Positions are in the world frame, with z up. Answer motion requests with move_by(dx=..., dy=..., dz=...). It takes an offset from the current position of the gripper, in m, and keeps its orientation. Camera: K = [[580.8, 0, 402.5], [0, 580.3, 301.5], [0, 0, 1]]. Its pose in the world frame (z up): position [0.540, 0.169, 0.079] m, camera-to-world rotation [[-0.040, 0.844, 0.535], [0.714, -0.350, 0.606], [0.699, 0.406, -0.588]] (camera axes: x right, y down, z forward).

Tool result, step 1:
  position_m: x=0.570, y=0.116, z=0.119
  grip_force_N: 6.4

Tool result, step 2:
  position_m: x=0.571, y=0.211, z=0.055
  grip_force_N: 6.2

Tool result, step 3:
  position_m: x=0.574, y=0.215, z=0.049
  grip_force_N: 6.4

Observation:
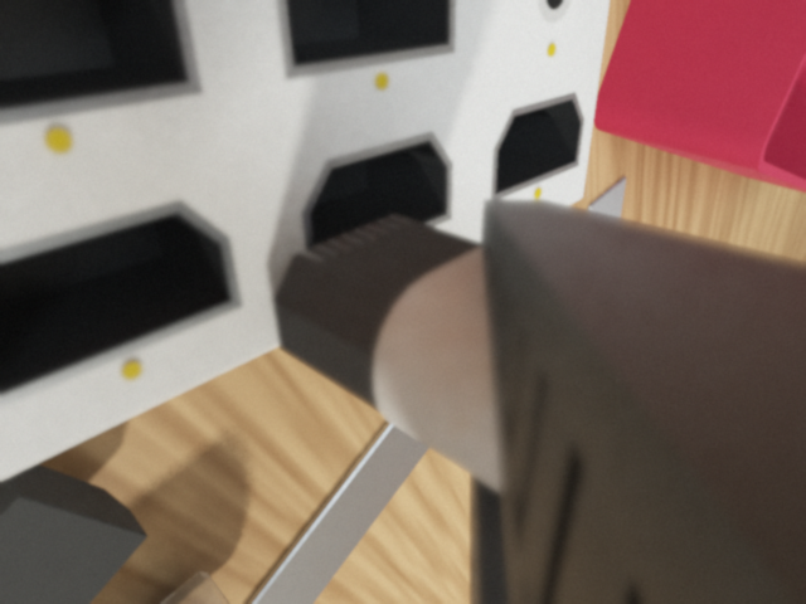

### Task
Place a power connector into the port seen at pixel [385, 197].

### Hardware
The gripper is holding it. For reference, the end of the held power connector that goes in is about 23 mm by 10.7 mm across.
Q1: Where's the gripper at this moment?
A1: x=0.574, y=0.215, z=0.049
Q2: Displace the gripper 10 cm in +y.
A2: move_by(dx=0.000, dy=0.100, dz=0.000)
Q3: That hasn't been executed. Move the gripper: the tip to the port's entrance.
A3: move_by(dx=-0.007, dy=0.008, dz=-0.002)
